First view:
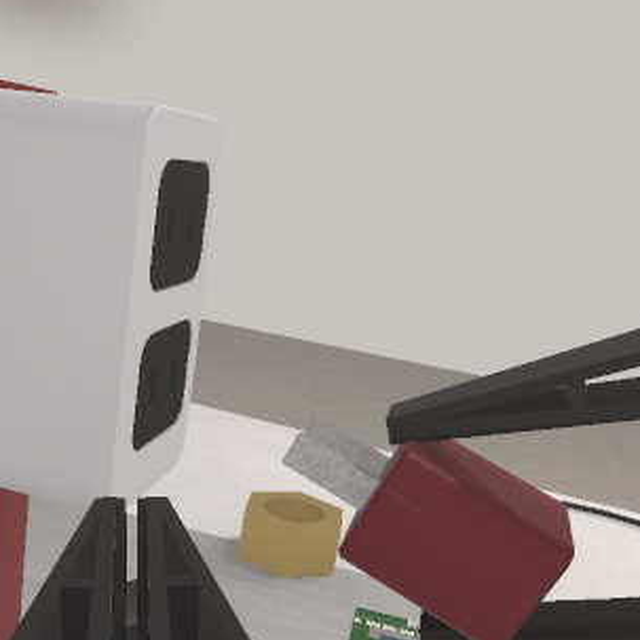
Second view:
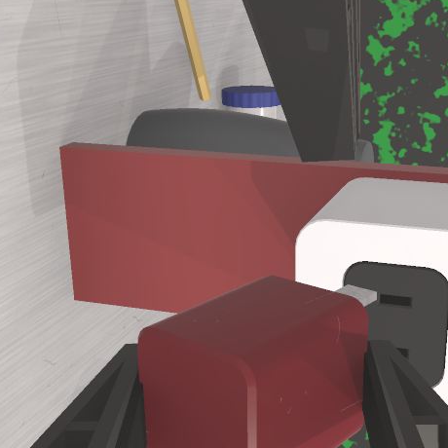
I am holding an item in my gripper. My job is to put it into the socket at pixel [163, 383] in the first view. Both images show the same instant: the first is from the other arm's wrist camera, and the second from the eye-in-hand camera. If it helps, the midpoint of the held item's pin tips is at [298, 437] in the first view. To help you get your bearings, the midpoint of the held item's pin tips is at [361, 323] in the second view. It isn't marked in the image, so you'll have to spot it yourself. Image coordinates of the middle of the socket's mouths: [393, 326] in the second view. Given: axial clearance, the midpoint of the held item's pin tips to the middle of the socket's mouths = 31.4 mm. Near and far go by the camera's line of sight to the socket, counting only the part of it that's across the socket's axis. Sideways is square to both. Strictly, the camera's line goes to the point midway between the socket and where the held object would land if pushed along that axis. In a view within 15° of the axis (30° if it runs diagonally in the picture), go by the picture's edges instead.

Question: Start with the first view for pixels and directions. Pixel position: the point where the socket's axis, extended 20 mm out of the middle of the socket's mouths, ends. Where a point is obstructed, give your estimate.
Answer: [257, 402]
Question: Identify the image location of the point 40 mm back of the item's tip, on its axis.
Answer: [501, 559]
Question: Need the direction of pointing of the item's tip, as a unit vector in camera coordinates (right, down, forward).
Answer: [-0.83, -0.52, 0.20]
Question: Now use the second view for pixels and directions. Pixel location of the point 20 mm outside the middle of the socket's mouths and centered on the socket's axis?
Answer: [375, 365]
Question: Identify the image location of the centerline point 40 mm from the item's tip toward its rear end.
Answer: [219, 405]
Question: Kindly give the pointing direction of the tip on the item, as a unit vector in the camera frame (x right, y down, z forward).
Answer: [0.60, -0.26, 0.75]
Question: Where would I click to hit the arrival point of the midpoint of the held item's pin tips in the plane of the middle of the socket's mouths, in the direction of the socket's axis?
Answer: [392, 268]
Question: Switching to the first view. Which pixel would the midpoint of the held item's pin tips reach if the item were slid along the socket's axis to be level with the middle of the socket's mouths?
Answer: [137, 402]
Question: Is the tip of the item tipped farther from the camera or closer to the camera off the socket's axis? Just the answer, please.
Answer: closer
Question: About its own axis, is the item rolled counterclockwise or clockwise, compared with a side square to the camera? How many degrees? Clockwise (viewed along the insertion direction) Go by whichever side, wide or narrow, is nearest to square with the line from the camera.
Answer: counterclockwise, 20 degrees
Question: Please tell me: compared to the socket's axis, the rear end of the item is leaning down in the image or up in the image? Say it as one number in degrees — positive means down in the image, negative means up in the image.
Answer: 19
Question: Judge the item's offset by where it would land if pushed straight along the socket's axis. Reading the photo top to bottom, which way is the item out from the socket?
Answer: Toward the bottom
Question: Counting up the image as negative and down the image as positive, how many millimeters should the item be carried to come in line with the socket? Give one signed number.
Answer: -4.8 mm
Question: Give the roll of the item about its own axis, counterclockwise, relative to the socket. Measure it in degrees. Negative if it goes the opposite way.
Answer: 0
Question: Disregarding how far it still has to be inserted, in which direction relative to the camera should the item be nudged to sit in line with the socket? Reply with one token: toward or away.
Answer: away
